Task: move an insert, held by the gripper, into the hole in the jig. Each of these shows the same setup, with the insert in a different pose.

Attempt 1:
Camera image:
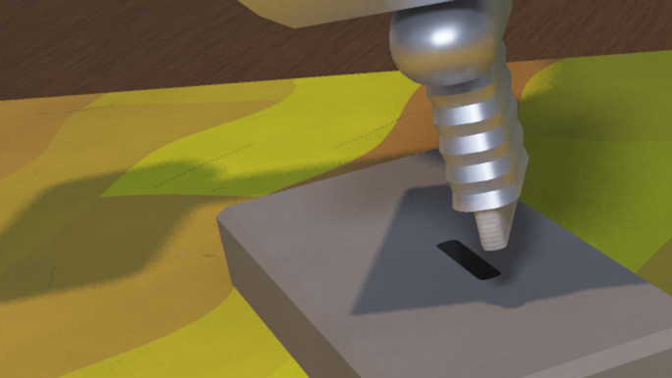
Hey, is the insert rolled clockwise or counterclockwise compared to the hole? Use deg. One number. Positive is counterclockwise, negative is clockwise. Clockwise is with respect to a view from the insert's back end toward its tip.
-29
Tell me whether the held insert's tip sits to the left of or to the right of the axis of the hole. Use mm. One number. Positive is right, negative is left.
+5.8
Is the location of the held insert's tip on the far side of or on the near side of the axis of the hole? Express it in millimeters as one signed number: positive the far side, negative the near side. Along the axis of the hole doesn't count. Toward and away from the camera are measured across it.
-17.1
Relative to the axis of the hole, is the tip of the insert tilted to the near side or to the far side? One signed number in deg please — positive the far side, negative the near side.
+1
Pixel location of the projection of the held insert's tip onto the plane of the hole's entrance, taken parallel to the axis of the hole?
(512, 294)
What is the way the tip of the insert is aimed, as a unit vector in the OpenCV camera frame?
[0.20, 0.90, 0.39]

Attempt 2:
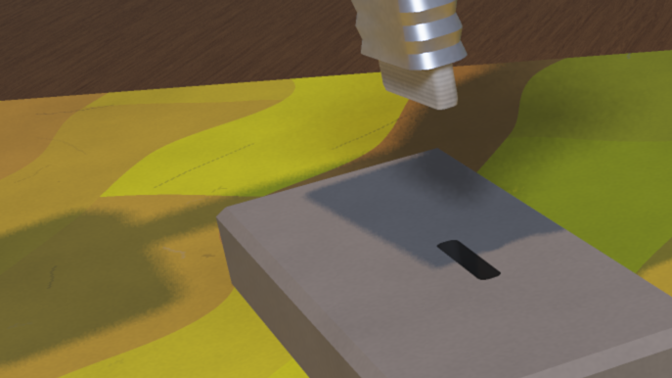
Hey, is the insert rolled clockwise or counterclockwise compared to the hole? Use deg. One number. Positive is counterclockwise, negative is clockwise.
+7
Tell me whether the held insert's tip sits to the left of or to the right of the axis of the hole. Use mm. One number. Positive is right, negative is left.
-2.7
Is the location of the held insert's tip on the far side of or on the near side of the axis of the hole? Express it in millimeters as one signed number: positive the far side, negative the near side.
-0.7
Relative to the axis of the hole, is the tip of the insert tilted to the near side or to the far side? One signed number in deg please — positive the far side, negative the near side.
0
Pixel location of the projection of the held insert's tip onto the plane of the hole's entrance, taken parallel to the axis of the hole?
(450, 263)
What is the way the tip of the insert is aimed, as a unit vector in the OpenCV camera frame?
[0.16, 0.91, 0.38]

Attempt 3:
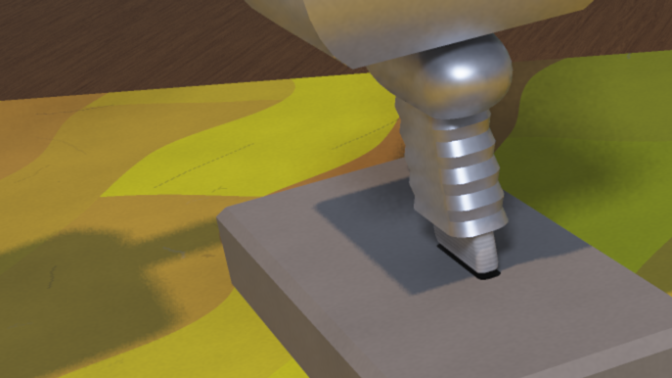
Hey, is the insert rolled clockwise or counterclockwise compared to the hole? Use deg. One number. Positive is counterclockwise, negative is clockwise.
0
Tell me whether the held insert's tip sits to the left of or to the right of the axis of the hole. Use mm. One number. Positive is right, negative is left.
0.0
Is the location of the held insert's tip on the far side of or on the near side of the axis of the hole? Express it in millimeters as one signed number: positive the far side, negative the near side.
0.0
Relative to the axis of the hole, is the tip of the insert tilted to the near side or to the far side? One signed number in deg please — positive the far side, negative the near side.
0
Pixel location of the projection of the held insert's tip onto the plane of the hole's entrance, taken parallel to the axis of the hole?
(467, 259)
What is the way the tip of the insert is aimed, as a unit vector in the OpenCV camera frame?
[0.16, 0.91, 0.38]

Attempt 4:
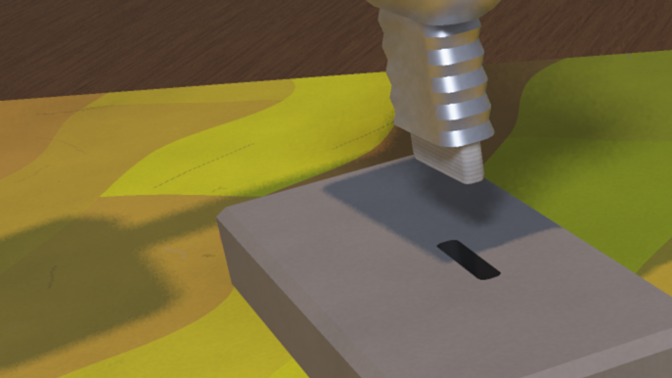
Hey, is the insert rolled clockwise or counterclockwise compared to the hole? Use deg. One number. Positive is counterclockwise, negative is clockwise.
+5
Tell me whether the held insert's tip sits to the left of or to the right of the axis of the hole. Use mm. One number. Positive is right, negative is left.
-0.5
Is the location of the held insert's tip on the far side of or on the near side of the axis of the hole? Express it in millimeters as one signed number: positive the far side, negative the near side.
+6.5
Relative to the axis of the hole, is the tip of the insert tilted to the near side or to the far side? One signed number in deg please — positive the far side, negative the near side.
0
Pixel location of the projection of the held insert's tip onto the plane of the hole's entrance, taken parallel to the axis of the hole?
(462, 245)
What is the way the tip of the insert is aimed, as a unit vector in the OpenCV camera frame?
[0.12, 0.92, 0.38]

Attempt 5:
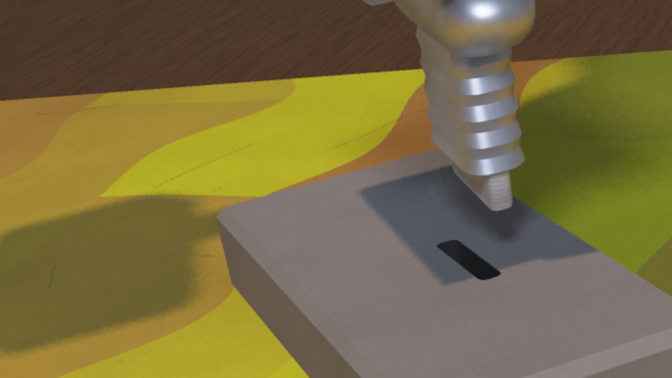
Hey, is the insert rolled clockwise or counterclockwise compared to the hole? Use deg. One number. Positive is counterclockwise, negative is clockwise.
-3
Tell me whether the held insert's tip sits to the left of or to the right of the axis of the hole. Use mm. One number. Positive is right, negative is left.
+4.1
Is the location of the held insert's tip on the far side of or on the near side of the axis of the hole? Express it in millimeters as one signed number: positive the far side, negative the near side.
+1.4
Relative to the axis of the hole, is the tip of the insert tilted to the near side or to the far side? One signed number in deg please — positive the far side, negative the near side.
+5
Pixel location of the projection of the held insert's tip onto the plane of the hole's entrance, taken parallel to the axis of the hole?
(493, 251)
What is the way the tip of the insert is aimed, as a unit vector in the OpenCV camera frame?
[0.12, 0.89, 0.45]

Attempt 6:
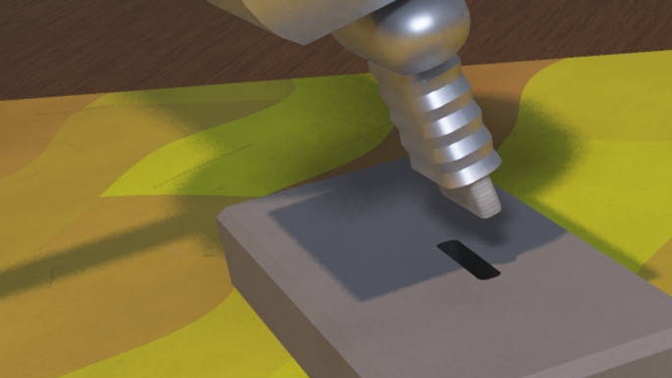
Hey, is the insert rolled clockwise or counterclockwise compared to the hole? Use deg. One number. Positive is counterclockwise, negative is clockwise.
0
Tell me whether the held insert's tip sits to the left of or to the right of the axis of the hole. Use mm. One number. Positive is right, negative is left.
+2.1
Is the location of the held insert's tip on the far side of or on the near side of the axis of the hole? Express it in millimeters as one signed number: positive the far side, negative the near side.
+0.7
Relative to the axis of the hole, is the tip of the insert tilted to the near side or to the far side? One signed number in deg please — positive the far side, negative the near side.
+2
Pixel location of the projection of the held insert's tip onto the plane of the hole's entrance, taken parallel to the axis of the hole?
(480, 255)
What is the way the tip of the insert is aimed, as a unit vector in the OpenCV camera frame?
[0.36, 0.84, 0.39]

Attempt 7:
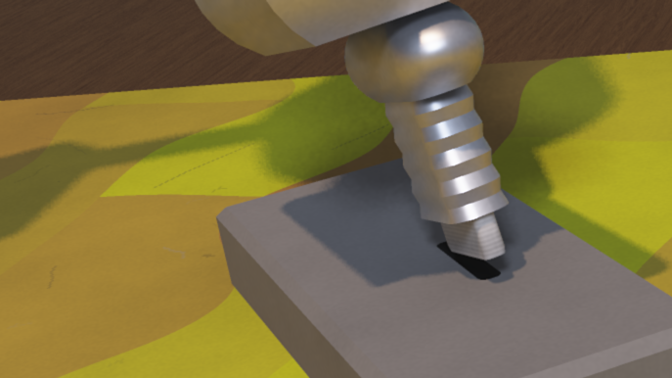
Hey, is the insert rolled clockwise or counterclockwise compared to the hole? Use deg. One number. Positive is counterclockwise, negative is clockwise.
-1
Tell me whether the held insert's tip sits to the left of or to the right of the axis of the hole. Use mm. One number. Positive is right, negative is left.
+1.6
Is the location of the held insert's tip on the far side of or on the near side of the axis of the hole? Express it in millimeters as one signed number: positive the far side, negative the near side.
-4.8
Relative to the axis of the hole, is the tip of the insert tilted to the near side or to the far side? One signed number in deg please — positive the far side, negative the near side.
-11
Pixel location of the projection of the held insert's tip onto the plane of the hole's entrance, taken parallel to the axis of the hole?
(480, 268)
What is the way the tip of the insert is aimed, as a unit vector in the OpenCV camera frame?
[0.31, 0.93, 0.20]

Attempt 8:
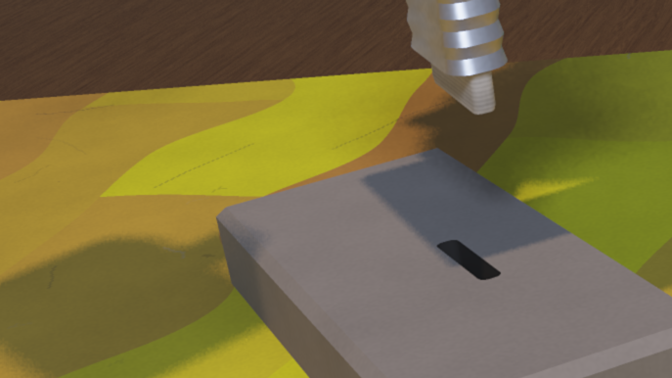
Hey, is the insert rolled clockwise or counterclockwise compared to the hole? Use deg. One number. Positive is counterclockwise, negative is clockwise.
-2
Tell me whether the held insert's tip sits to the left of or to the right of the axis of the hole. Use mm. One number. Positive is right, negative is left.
+3.7
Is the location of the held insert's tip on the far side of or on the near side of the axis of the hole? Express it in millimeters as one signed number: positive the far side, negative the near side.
+1.5
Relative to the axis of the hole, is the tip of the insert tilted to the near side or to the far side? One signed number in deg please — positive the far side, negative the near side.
+4
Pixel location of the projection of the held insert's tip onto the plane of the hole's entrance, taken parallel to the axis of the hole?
(490, 251)
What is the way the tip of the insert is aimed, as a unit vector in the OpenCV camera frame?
[0.13, 0.89, 0.44]
